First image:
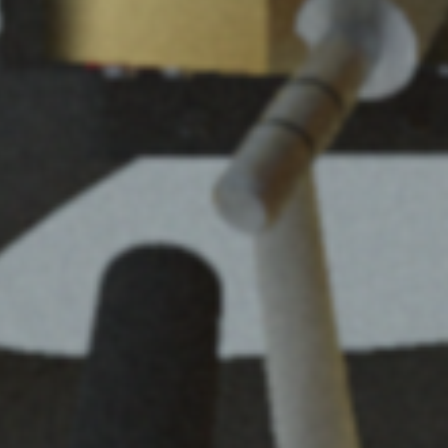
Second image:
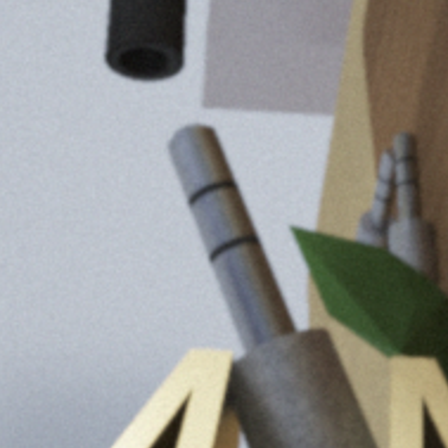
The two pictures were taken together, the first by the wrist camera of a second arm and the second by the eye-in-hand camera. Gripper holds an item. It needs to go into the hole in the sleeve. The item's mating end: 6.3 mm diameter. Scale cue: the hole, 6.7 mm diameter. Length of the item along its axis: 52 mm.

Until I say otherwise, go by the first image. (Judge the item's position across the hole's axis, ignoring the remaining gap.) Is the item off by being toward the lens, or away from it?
Toward the lens, 1 mm.

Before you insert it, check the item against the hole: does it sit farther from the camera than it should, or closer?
Closer

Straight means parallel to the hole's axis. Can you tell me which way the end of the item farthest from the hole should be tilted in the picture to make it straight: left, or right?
Left

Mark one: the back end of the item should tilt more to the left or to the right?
left
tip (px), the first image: (241, 210)
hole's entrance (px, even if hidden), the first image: (161, 291)
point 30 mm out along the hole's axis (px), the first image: (186, 90)
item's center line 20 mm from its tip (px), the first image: (321, 93)
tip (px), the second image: (189, 133)
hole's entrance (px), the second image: (145, 61)
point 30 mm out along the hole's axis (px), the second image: (131, 284)
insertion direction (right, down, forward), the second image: [-0.07, -0.88, 0.48]
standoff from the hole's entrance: 11 mm
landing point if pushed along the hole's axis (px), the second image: (191, 60)
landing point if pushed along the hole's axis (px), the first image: (235, 291)

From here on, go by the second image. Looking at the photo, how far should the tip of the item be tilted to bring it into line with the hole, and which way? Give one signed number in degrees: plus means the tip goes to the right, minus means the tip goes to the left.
20°

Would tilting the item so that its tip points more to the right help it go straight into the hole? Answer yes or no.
yes
